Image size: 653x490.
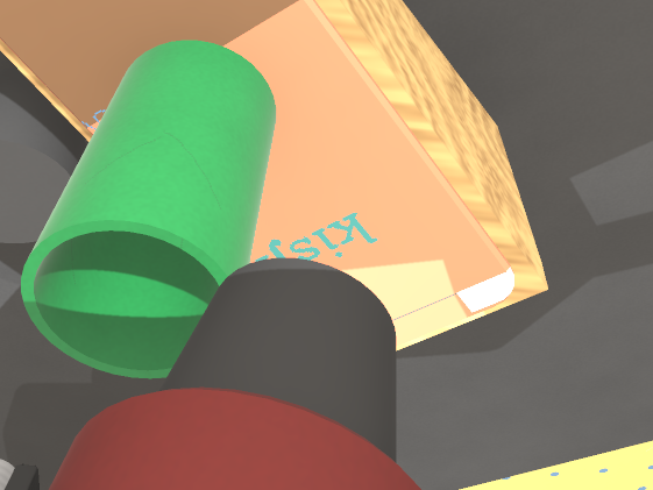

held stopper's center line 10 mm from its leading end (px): (280, 412)
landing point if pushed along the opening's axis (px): (308, 270)
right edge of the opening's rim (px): (225, 324)
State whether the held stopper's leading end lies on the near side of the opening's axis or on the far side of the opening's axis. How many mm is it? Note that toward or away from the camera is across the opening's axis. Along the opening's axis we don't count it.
11.3 mm to the near side
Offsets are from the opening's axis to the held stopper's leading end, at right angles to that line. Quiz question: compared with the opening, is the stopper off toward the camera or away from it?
Toward it
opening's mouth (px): (130, 304)
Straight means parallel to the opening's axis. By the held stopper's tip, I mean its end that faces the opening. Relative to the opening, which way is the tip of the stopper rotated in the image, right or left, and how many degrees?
Right, 7 degrees
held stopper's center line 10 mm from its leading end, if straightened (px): (294, 414)
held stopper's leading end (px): (302, 329)
